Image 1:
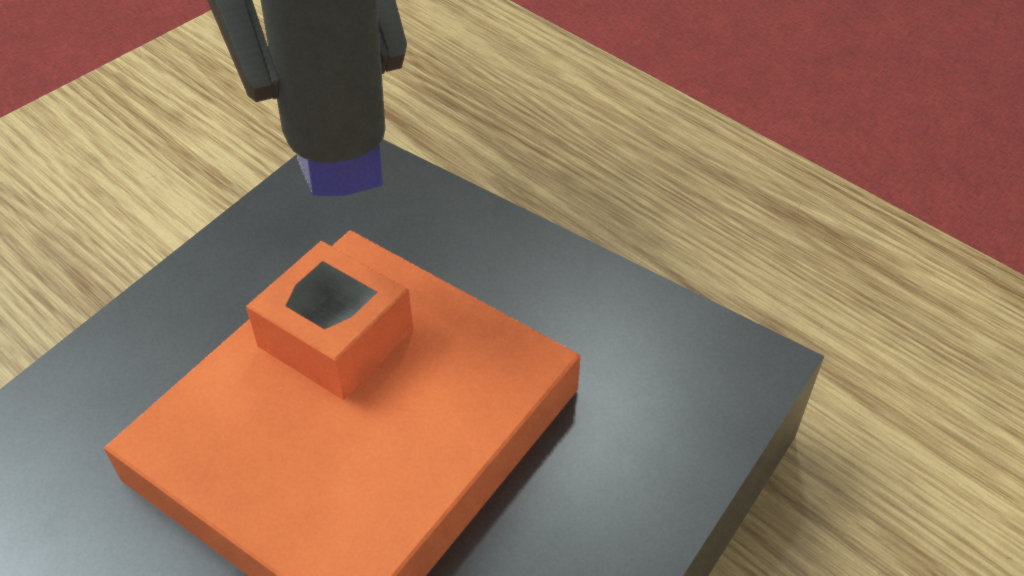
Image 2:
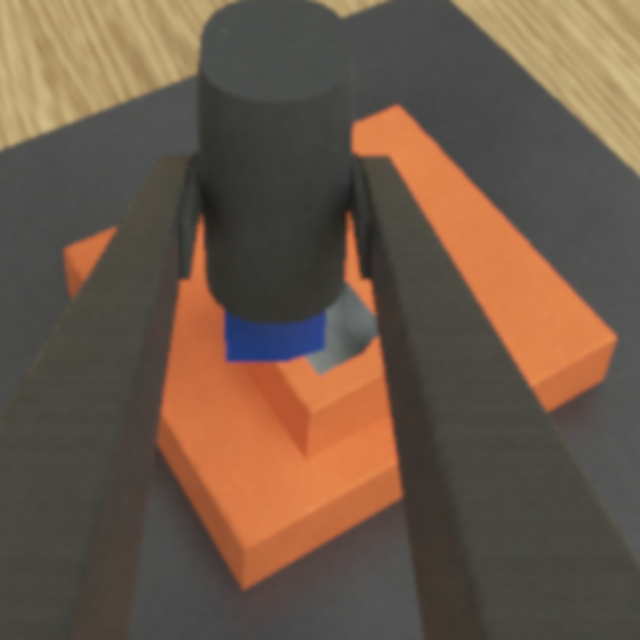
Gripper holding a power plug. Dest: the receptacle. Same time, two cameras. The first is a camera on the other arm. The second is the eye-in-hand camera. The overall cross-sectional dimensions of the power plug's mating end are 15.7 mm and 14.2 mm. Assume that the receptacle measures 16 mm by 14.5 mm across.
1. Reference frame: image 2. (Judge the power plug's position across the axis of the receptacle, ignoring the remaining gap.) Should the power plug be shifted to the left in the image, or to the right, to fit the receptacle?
It should be shifted to the right.

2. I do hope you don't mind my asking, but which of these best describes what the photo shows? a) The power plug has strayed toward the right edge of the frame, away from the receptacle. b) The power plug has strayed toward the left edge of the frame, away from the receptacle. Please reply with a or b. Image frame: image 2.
b

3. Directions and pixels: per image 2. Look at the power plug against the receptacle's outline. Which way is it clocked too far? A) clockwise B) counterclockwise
A

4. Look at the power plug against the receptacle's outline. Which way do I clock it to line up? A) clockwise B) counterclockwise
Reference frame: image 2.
B

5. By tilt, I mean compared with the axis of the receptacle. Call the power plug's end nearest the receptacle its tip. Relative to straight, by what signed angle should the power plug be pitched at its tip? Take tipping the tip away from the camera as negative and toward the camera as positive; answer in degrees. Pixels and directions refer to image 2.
-2°

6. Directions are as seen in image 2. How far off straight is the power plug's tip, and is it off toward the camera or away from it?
2°, toward the camera

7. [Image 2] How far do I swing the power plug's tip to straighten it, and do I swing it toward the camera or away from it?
2°, away from the camera

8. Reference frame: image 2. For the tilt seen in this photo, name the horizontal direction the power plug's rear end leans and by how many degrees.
Left, 2°

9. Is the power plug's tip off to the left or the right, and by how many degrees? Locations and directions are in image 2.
The right, 2°

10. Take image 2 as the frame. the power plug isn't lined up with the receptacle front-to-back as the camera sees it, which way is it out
forward, toward the camera
